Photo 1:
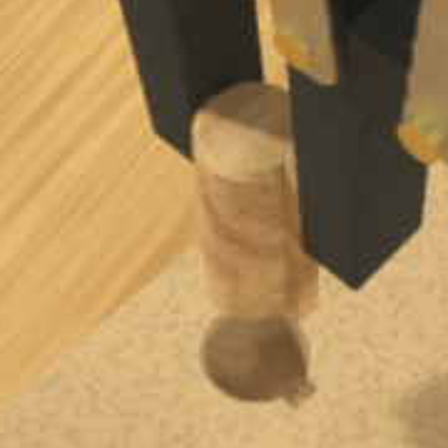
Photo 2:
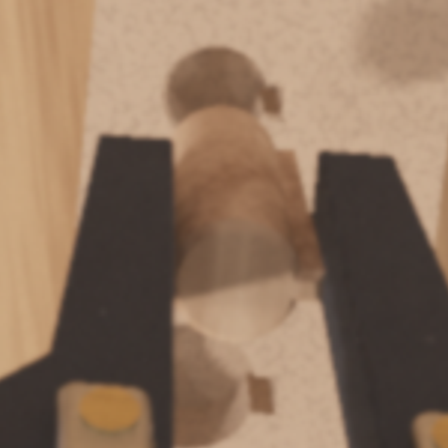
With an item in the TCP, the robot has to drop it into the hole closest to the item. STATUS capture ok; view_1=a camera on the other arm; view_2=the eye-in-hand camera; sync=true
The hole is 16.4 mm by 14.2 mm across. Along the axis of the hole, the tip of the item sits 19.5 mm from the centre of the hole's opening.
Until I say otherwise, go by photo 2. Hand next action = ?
It's lined up and straight, so guide it straight in.
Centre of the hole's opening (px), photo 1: [258, 352]
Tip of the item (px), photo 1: [254, 275]
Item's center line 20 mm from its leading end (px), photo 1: [253, 186]
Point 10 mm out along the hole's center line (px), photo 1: [257, 315]
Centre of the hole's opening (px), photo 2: [217, 96]
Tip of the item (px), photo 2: [221, 155]
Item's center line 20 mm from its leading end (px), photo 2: [229, 230]
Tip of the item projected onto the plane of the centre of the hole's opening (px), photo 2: [215, 97]
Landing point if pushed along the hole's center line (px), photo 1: [255, 351]
